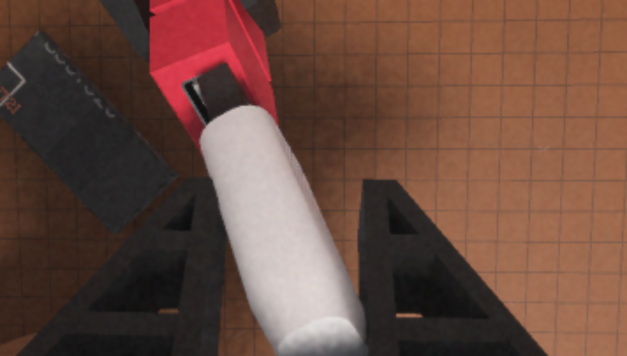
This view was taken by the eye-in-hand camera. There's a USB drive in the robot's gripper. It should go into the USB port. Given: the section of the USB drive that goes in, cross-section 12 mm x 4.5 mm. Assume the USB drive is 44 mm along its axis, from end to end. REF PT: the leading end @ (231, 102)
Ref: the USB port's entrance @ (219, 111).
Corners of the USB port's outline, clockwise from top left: (182, 84), (216, 71), (252, 137), (221, 148)
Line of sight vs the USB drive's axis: 35°
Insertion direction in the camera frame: [-0.11, -0.76, 0.64]
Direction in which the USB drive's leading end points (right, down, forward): [-0.26, -0.69, 0.68]
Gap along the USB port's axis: 2.2 mm
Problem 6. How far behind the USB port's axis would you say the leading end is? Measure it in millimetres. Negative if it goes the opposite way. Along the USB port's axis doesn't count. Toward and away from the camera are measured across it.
-3.0
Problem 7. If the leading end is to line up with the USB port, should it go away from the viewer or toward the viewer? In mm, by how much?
3.0 mm away
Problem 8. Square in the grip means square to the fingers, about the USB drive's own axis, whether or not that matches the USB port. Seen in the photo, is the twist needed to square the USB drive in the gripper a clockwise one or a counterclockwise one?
It's a clockwise twist.
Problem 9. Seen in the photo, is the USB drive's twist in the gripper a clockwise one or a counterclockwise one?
It's a counterclockwise twist.
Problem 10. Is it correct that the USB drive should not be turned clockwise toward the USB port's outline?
No
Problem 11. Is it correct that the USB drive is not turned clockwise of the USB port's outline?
Yes
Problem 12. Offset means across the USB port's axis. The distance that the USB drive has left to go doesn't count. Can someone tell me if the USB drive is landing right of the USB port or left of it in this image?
It's landing right of it.
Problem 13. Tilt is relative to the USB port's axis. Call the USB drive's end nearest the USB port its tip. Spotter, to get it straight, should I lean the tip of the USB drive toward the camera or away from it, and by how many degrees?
Toward the camera, 4°
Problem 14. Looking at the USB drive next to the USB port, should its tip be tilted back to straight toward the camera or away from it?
Its tip should be tilted back toward the camera.
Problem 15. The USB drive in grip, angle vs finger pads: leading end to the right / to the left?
Left
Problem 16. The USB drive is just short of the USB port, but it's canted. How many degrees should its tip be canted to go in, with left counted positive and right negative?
-9°
